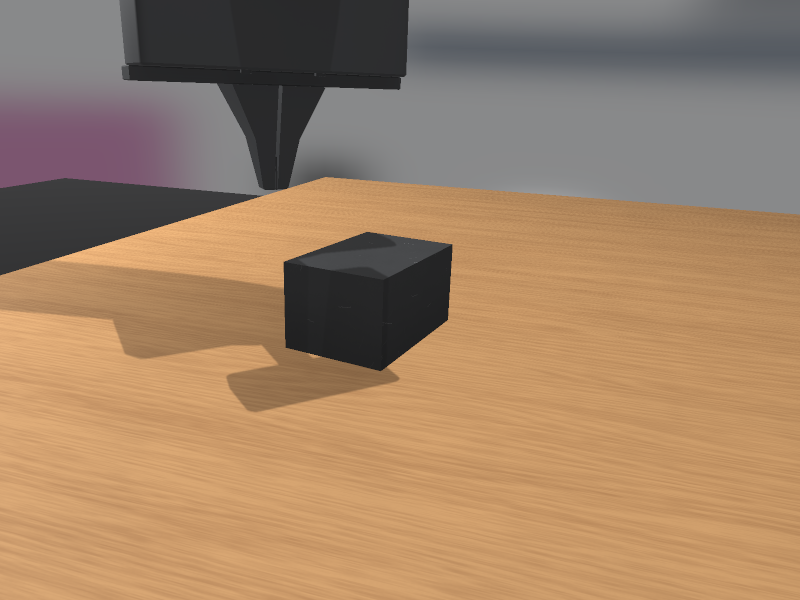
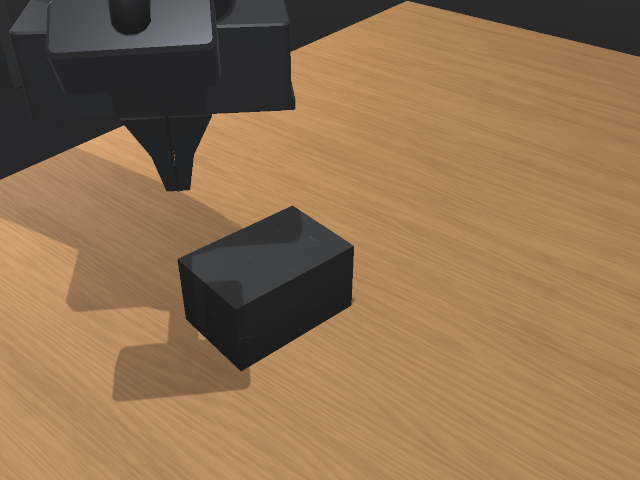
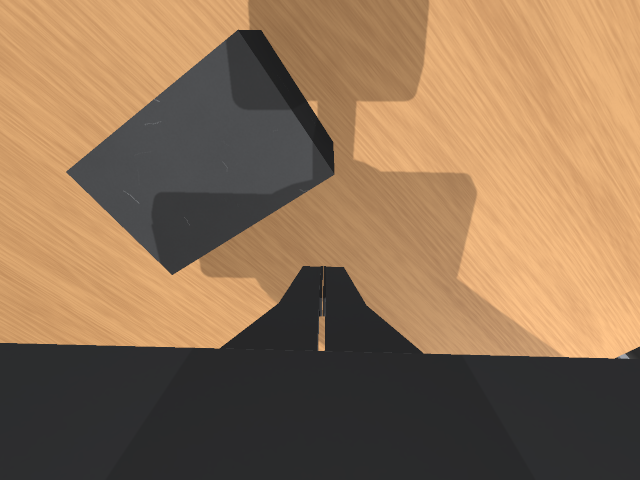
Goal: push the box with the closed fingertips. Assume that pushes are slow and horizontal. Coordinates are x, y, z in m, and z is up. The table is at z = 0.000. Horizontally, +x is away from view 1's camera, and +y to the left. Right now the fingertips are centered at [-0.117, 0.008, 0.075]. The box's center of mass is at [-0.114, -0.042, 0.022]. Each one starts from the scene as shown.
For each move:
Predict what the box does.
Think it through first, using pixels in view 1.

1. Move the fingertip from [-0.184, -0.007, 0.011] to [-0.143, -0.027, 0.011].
Center of mass: [373, 293]
Path: [282, 366] to [339, 332]
The line of the push goes through the center of mass.
That leaves almost no lever to turn it.
Answer: It slides along with almost no turn.

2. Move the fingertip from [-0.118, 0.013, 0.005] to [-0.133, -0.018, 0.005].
Center of mass: [373, 293]
Path: [266, 324] to [322, 336]
Looking along the push, its line passes 0.028 m right of the center of mass.
Pushing on the right turns it counterclockwise.
Answer: It slides, and turns counterclockwise by about 30° (seen from above).

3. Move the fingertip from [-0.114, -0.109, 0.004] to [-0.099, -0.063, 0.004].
Center of mass: [373, 293]
Path: [497, 329] to [411, 317]
Looking along the push, its line passes 0.020 m right of the center of mass.
Pushing on the right turns it counterclockwise.
Answer: It slides, and turns counterclockwise by about 30° (seen from above).

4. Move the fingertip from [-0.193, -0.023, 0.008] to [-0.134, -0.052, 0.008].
Center of mass: [373, 293]
Path: [317, 382] to [390, 333]
Looking along the push, its line passes 0.018 m right of the center of mass.
Pushing on the right turns it counterclockwise.
Answer: It slides, and turns counterclockwise by about 30° (seen from above).
